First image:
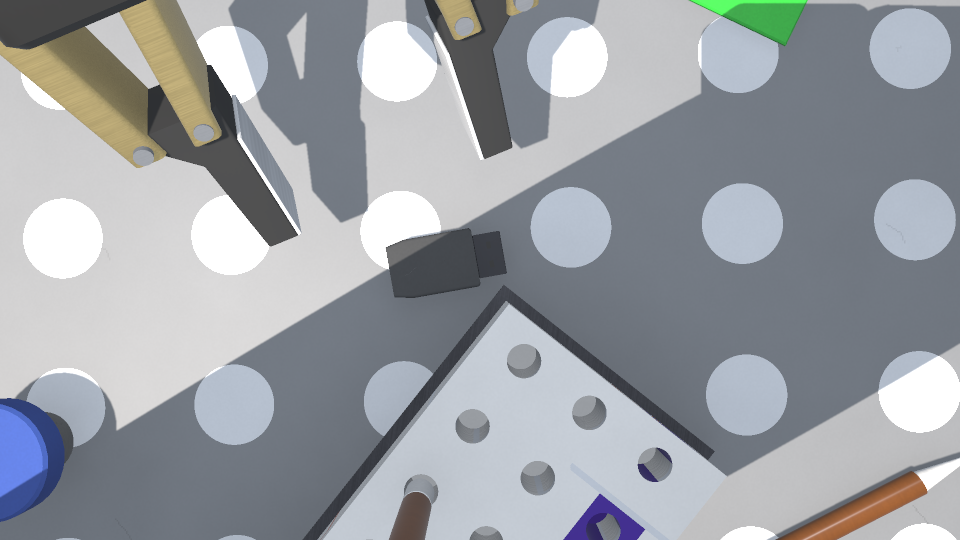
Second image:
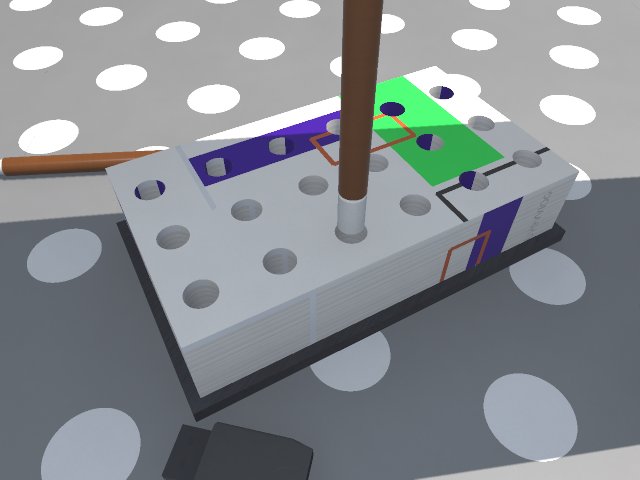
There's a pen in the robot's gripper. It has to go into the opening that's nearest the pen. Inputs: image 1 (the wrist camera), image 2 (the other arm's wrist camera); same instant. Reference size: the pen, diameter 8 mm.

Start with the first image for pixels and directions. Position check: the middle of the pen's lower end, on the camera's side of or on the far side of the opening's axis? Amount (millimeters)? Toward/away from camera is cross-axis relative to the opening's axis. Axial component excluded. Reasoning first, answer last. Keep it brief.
The first image: leading end at [420, 491], opening at [421, 491]
The second image: leading end at [350, 226], opening at [351, 231]
Let g be the gap along the axis, d the offset away from the first image's camera, and s the offset to the right in the first image
s ≈ -0.2 mm
In the first image it looks 0.2 mm out along the axis: 0.28 g + 0.96 d = 0.2
In the second image it looks 1.4 mm out along the axis: 0.68 g + 0.61 d + 0.4 s = 1.4
Solving: g = 2.7 mm, d = -0.6 mm
So: Camera's side, 0.6 mm
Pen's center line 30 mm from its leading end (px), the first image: [410, 526]
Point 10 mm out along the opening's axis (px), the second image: [352, 207]
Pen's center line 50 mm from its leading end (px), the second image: [359, 72]
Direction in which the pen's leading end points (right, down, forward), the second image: [0.01, 0.67, 0.75]
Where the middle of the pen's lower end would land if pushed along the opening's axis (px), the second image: [350, 233]
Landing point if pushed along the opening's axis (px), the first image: [421, 489]
